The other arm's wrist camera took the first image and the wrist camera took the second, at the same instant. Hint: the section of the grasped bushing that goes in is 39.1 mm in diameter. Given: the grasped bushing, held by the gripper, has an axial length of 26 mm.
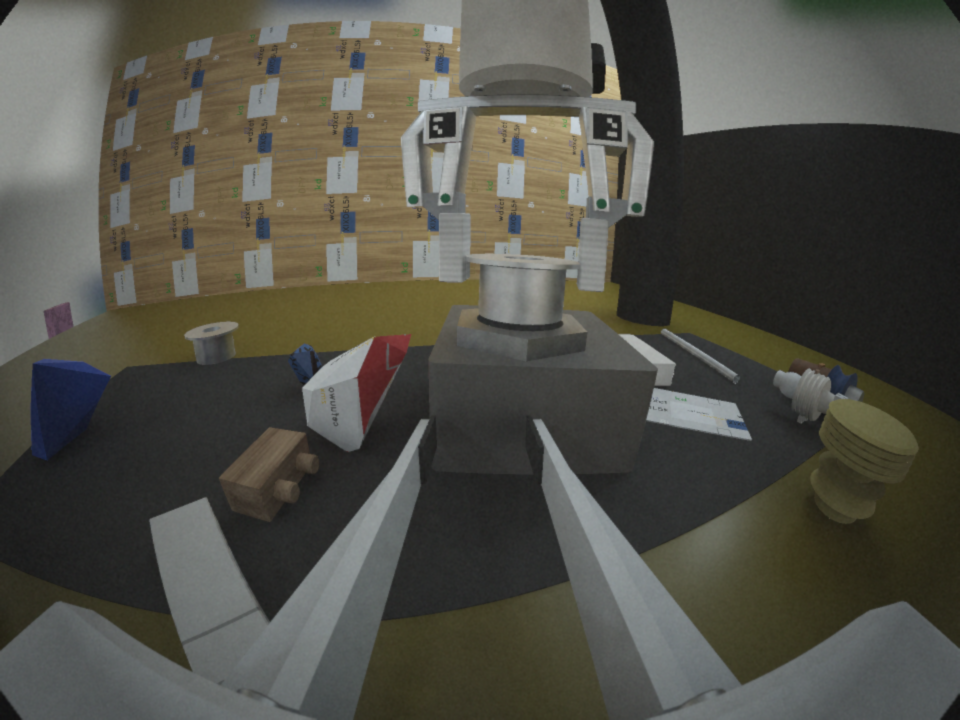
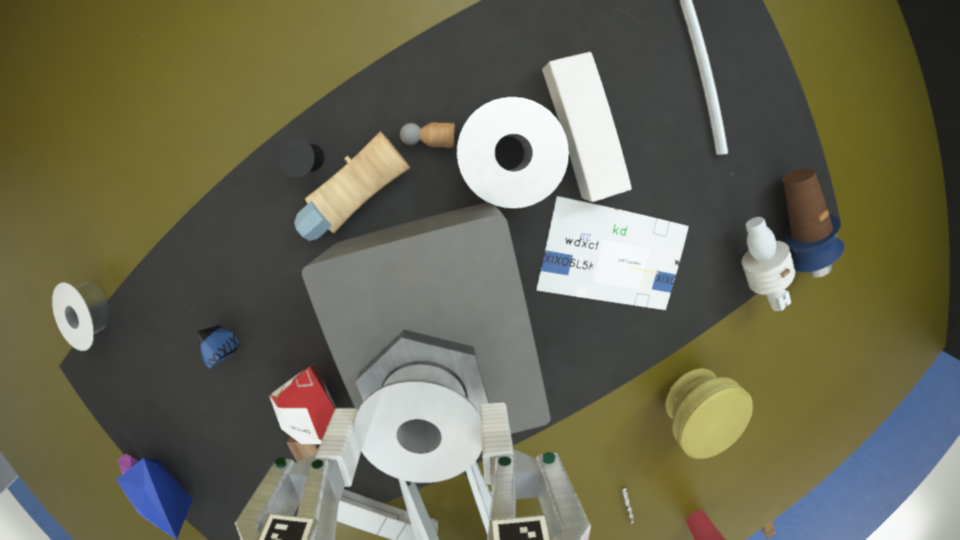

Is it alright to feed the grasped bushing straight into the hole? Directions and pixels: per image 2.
Yes. It's lined up and straight, so push it straight in.

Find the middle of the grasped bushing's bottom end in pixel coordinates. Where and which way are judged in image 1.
(520, 314)

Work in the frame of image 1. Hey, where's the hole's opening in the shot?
(520, 319)

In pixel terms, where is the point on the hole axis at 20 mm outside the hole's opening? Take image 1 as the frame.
(522, 276)

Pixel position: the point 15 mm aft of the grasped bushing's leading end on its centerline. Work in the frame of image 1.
(522, 282)

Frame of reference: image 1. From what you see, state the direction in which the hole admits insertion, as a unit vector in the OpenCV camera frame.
[-0.04, 0.94, 0.34]

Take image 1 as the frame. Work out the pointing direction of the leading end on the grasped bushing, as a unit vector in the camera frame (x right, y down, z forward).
[-0.04, 0.94, 0.34]

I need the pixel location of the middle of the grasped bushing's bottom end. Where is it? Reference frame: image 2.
(423, 401)

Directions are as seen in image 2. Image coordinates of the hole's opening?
(423, 399)

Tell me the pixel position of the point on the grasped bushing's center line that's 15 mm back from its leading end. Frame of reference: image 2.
(420, 421)

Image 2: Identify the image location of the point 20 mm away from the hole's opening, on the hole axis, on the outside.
(420, 424)

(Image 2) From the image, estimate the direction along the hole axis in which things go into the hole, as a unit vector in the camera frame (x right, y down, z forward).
[-0.05, -0.27, 0.96]

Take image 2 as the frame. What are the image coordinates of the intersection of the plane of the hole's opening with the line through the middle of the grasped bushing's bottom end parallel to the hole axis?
(423, 398)

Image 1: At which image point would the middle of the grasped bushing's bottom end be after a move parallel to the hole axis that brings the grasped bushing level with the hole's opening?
(519, 319)
